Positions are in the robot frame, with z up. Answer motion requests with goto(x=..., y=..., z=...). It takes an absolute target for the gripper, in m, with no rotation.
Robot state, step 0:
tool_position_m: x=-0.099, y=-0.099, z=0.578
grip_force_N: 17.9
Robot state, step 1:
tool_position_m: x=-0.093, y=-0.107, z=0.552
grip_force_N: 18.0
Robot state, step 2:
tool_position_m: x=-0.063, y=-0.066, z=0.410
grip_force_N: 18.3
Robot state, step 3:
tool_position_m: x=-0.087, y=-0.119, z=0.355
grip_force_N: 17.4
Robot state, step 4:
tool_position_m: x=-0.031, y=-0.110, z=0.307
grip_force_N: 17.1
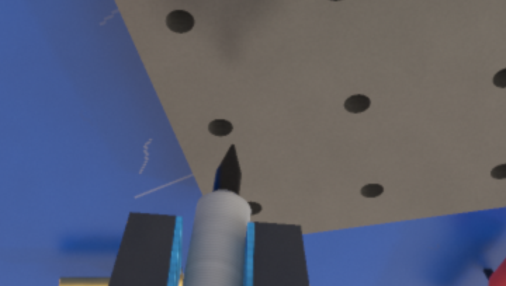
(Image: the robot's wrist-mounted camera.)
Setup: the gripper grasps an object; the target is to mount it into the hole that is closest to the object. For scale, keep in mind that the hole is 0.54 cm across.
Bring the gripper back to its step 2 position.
goto(x=-0.063, y=-0.066, z=0.410)

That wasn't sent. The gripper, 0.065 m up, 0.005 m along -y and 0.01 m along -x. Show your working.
Now at x=-0.031, y=-0.110, z=0.307
Move by x=-0.010, y=-0.005, z=0.065
x: -0.031 - 0.010 = -0.041
y: -0.110 - 0.005 = -0.115
z: 0.307 + 0.065 = 0.372
Final answer: goto(x=-0.041, y=-0.115, z=0.372)
